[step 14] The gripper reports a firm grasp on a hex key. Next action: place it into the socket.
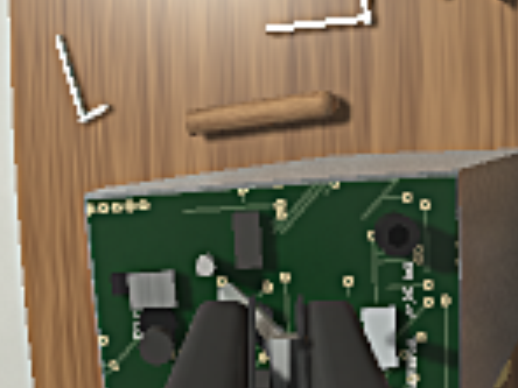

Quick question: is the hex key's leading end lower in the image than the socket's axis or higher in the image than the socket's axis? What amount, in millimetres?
lower, 7.5 mm
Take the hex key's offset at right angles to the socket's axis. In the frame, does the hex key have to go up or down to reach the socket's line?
It has to go up in the frame.
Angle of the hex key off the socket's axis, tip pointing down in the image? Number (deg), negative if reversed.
1
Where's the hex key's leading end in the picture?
(228, 293)
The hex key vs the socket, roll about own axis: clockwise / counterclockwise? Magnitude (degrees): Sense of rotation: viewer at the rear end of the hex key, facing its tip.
Can't tell exactly from this view: probably between 35° clockwise and 5° counterclockwise. I'd look again from closer, or from another side.
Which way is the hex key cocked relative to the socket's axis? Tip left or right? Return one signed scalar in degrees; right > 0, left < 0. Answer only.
-11
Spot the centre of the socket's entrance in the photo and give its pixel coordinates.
(398, 236)
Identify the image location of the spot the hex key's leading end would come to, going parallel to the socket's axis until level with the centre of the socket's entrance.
(231, 280)
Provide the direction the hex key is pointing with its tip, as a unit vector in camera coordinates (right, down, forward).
[-0.20, -0.11, 0.97]
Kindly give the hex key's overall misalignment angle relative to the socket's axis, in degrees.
12°
